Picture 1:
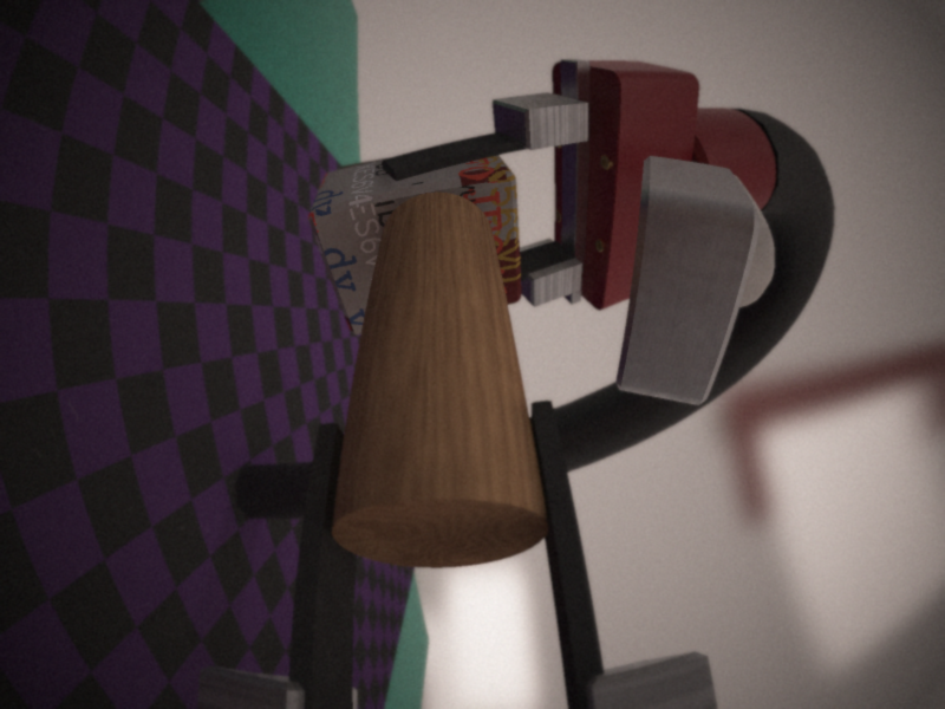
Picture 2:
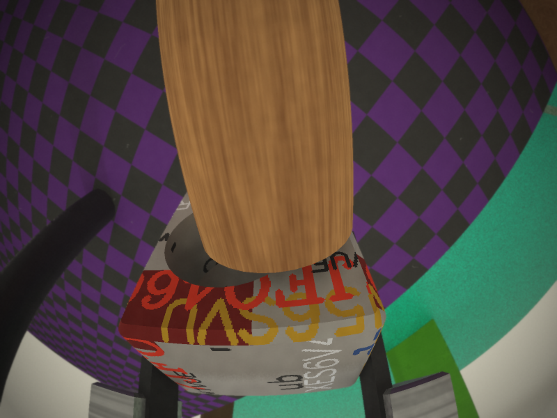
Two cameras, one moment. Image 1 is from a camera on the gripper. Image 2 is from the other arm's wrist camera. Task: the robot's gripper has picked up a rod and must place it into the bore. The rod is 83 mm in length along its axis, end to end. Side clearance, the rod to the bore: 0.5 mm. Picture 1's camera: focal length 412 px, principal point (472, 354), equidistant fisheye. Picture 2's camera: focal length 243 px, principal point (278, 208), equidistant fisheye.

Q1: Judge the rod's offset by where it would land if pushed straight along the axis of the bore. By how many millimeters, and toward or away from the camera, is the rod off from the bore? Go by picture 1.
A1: 11 mm toward the camera.

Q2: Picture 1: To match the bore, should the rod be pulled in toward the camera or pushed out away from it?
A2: Pushed out

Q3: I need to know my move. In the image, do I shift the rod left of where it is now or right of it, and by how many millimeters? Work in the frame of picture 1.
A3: Left of it, 2 mm

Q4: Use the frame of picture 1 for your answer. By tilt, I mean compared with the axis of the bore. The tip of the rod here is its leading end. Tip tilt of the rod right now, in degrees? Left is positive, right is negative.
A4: -6°

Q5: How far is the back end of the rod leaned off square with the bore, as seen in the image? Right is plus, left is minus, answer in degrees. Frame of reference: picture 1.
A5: -6°

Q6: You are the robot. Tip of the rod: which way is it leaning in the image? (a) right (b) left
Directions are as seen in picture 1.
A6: a
